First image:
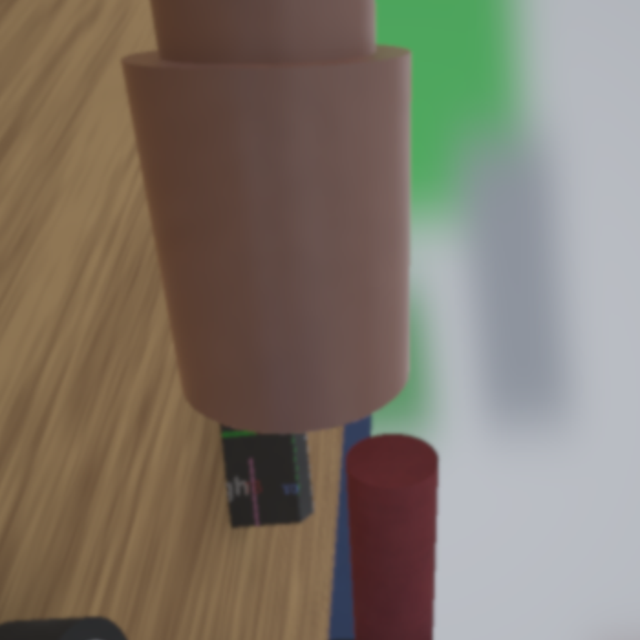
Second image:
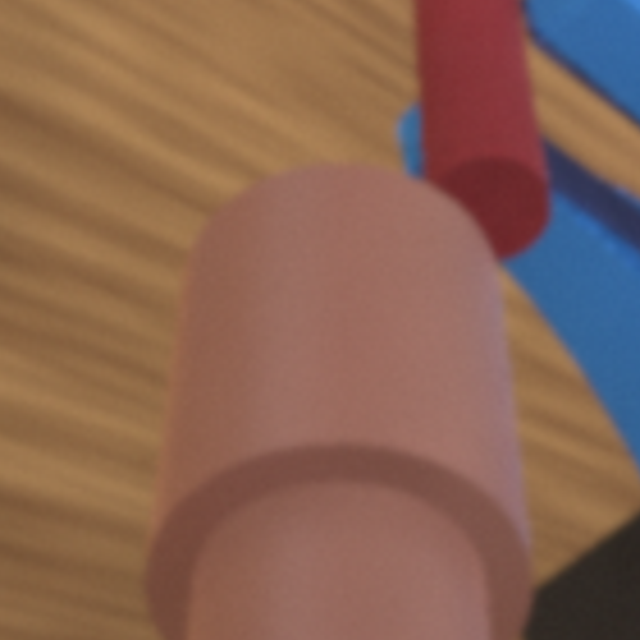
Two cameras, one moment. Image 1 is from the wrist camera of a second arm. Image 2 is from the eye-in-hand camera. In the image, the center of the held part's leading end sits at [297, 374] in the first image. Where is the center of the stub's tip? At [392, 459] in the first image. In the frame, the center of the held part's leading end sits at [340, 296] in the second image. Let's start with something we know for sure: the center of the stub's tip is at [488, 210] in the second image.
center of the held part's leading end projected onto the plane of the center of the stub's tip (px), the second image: [341, 246]
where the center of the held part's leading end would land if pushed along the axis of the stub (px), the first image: [301, 426]
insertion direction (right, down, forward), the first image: [0.01, 0.86, 0.51]
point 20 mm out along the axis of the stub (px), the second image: [514, 442]
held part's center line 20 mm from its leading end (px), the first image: [273, 97]
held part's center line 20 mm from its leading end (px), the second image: [338, 552]

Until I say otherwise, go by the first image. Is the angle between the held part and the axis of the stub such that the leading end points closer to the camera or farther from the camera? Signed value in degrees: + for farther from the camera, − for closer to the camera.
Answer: 0

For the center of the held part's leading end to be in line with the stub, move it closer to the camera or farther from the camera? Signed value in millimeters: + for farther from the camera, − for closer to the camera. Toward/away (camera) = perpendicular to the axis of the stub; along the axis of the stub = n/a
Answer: -5.2

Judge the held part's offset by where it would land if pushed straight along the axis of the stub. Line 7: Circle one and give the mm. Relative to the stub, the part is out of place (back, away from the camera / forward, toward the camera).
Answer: Back, away from the camera, 5.2 mm
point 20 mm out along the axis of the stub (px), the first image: [389, 192]

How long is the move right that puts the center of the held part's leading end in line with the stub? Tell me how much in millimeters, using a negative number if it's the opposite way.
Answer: 7.0

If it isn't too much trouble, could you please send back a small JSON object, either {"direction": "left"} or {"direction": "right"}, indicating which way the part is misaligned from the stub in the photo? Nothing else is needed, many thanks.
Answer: {"direction": "left"}
